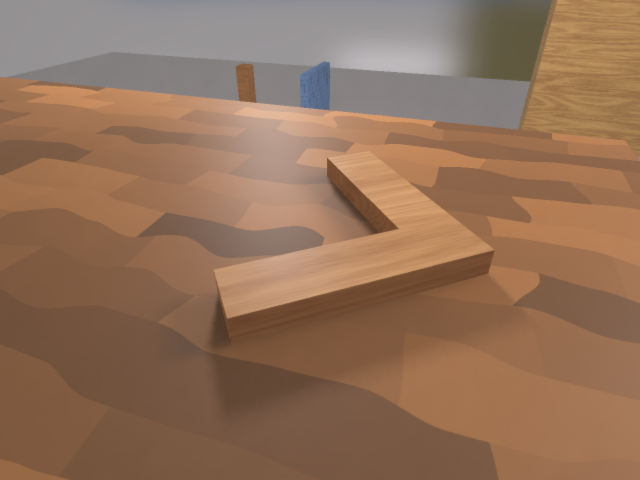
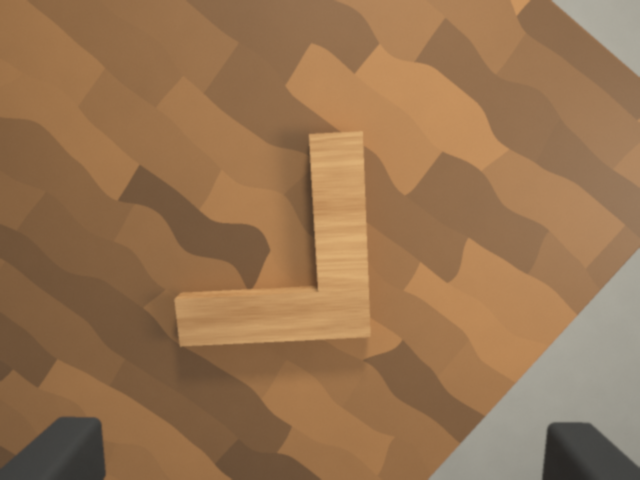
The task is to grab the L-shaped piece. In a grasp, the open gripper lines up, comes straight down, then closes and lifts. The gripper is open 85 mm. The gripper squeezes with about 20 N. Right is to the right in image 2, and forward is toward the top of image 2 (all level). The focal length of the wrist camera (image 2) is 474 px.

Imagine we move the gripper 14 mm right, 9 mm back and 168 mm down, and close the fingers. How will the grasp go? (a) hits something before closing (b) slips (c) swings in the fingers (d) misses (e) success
e

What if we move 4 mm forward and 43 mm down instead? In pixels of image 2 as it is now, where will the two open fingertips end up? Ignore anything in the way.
[172, 340] and [475, 343]
